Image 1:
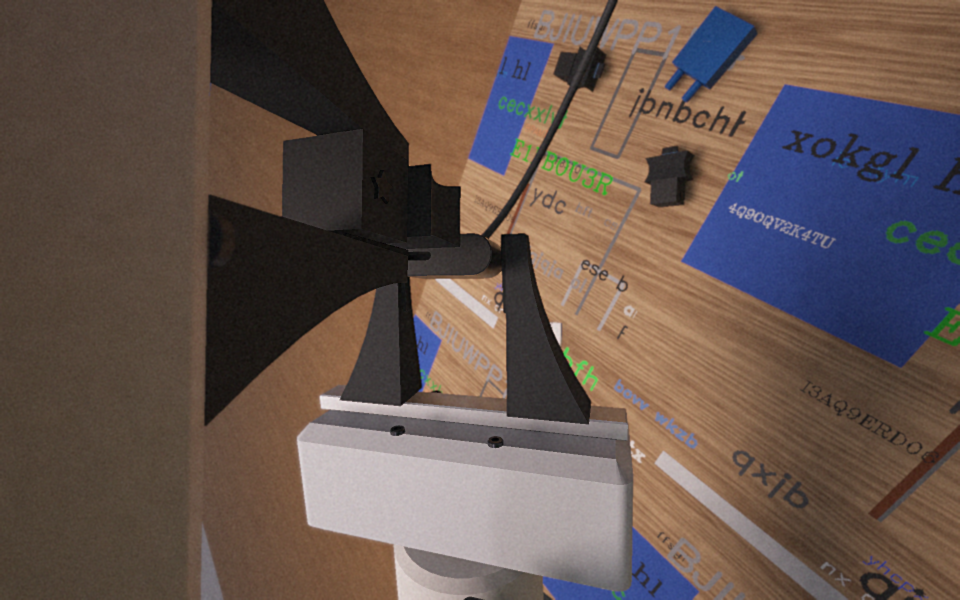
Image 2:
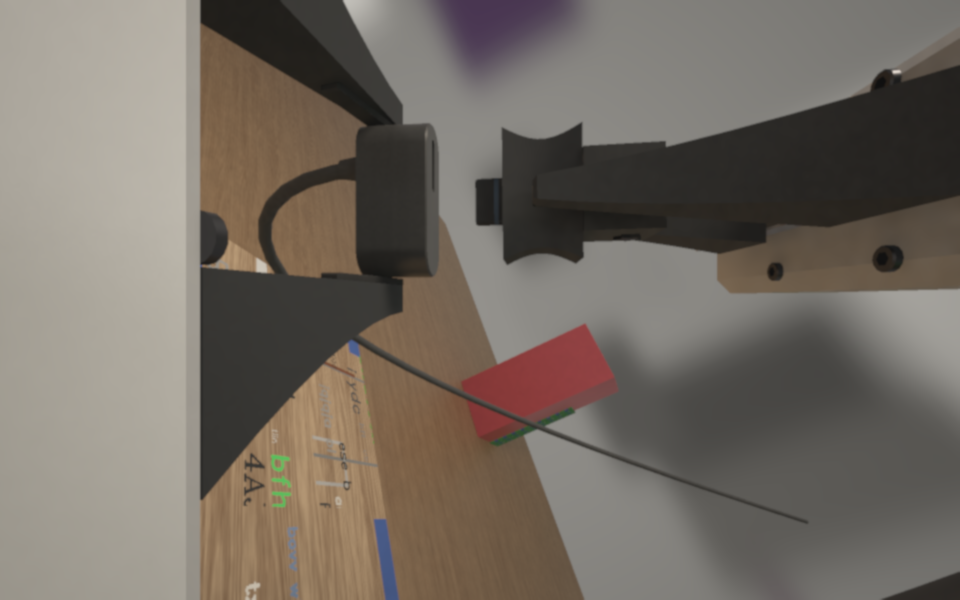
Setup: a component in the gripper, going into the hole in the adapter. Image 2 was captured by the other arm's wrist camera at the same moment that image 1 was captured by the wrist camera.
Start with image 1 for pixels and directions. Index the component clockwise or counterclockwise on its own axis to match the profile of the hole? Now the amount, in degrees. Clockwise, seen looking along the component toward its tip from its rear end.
0°

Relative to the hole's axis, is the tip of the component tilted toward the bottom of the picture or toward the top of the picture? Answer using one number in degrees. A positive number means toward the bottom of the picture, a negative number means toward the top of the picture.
0

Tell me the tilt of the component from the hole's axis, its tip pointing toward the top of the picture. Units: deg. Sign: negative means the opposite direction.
0

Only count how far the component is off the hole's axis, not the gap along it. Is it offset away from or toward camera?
Toward

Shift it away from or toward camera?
Away

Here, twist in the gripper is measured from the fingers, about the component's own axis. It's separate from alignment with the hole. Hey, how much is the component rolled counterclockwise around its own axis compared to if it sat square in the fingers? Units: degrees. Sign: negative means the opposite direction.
0

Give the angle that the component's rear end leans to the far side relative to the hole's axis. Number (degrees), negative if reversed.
1

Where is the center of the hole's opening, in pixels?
(413, 256)

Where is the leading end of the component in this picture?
(420, 224)

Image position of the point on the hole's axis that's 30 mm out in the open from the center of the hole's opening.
(356, 241)

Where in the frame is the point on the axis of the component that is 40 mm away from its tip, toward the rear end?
(326, 185)

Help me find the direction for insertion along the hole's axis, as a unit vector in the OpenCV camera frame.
[0.31, 0.02, 0.95]

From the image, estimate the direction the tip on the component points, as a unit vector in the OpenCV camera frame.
[0.32, 0.01, 0.95]

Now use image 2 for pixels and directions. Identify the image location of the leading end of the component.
(476, 202)

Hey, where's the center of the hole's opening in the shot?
(433, 166)

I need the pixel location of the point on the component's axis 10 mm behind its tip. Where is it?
(516, 201)

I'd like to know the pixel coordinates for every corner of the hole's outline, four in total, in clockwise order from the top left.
(431, 138), (434, 143), (434, 193), (431, 190)

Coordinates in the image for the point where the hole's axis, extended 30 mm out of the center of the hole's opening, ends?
(566, 160)

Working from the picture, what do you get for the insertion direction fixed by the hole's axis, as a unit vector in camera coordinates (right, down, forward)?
[-0.99, 0.00, 0.12]

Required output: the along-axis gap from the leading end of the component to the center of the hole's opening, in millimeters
8.9 mm

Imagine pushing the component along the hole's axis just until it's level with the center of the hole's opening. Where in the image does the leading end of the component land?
(440, 203)

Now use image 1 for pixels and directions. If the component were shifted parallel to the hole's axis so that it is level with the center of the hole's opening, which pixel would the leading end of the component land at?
(433, 230)

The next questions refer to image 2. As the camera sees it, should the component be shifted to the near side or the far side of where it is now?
the near side
